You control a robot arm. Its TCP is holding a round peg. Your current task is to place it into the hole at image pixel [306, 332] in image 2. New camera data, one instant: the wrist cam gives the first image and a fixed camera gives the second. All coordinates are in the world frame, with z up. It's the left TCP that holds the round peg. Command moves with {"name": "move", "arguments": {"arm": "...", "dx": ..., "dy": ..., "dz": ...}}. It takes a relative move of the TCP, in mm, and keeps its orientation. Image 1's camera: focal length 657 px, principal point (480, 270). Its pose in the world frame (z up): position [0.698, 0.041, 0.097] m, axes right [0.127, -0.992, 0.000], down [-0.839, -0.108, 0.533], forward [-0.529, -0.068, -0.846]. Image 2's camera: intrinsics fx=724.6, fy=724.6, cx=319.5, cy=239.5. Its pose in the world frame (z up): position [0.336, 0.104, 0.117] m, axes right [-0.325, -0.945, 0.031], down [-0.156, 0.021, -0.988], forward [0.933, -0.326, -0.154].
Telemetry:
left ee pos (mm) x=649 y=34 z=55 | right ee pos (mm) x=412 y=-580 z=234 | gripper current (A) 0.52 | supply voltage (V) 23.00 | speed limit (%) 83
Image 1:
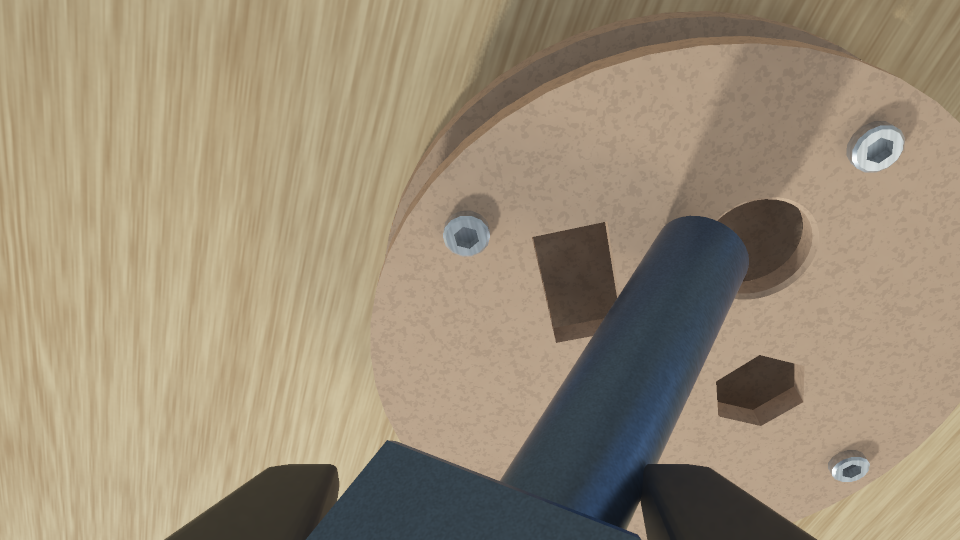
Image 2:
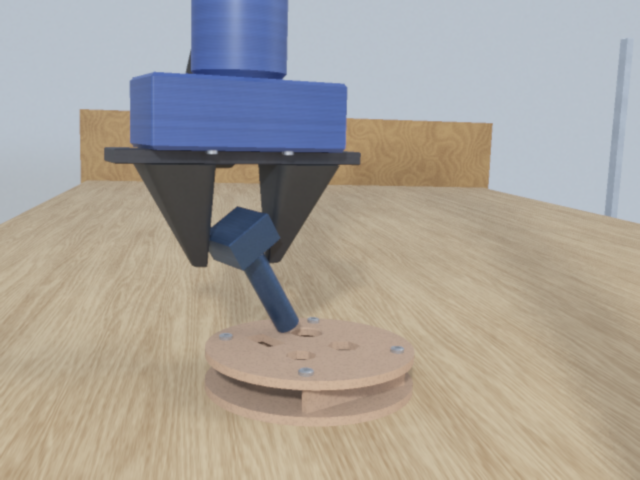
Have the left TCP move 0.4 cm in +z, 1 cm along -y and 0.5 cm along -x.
{"name": "move", "arguments": {"arm": "left", "dx": -5, "dy": -10, "dz": 4}}
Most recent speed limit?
83%
